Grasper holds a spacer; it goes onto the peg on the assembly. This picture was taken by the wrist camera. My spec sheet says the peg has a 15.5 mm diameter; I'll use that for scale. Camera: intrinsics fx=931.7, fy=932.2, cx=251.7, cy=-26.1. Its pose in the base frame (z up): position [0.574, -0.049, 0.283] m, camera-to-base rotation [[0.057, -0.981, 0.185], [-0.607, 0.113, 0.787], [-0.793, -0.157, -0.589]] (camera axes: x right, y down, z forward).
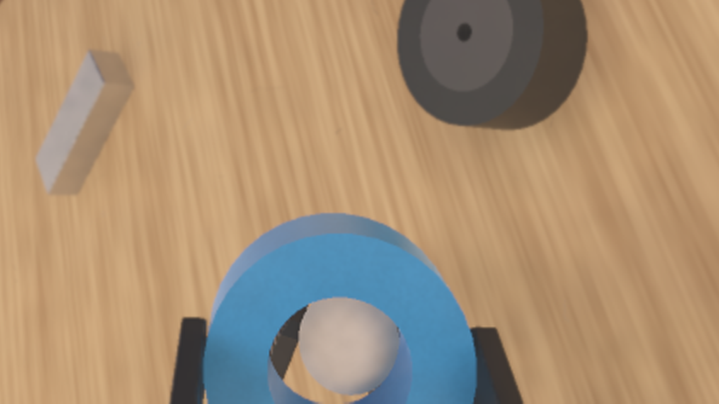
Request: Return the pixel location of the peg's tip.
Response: (348, 340)

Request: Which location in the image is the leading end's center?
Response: (333, 337)

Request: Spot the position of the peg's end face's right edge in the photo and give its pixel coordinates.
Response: (399, 341)

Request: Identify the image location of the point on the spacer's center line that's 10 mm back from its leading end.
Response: (338, 364)

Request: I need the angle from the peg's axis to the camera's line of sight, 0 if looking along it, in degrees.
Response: 5.0 deg

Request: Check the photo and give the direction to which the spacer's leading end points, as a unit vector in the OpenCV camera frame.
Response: [0.01, 0.02, 1.00]

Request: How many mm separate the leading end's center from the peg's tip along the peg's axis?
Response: Can't tell exactly from nearly end-on: about 0 to 16 mm. A side view would help.

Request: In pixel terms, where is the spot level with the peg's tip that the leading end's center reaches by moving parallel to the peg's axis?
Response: (333, 332)

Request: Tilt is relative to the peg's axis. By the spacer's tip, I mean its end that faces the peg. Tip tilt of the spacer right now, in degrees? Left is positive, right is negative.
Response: +3.8°

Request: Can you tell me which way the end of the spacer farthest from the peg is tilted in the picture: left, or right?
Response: Right

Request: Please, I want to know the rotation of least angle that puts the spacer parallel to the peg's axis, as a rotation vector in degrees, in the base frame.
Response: [-5, 10, 11]

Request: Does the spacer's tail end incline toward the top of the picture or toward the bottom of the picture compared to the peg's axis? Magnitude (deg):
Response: Down, 15.1 deg

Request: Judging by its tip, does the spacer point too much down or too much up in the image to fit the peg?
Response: up

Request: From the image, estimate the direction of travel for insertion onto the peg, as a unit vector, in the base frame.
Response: [-0.10, 0.73, -0.67]

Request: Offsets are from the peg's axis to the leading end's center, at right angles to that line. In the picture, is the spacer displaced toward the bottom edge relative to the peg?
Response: No

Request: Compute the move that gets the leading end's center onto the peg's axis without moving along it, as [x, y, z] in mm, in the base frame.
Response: [-0.9, -1.7, -1.8]
